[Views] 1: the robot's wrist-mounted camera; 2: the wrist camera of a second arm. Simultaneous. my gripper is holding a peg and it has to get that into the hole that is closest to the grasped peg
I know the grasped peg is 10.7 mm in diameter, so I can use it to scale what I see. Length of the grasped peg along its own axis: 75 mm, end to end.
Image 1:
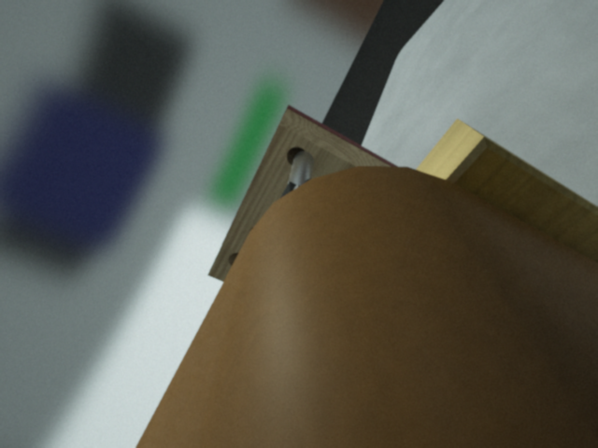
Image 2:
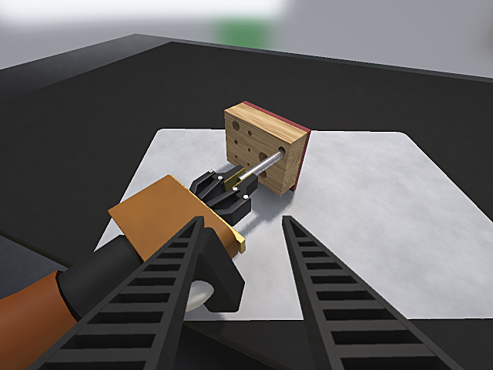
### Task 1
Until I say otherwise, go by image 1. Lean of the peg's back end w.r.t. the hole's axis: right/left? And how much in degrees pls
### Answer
0°

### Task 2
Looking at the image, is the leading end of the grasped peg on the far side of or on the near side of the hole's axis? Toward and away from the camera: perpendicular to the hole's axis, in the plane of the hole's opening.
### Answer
Far side

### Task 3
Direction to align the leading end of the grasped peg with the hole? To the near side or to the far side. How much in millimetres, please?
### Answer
Near side, 1.3 mm

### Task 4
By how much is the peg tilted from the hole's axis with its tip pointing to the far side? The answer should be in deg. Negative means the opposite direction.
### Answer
0

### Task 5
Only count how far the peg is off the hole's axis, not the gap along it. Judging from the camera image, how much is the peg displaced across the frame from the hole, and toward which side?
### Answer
4.1 mm toward the right

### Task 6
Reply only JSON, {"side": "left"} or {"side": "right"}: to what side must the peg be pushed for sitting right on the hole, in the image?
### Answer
{"side": "left"}
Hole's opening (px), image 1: (296, 156)
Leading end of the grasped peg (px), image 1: (303, 161)
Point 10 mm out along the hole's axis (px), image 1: (295, 164)
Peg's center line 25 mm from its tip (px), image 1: (300, 180)
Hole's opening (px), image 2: (281, 150)
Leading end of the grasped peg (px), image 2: (281, 153)
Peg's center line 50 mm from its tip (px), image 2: (254, 171)
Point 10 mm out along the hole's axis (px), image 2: (276, 153)
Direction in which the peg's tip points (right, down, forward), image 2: [0.70, -0.49, 0.52]
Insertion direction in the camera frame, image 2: [0.70, -0.49, 0.52]
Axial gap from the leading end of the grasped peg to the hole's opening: 0.1 mm
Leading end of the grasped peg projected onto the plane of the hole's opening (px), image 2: (281, 153)
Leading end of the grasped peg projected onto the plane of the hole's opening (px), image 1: (303, 160)
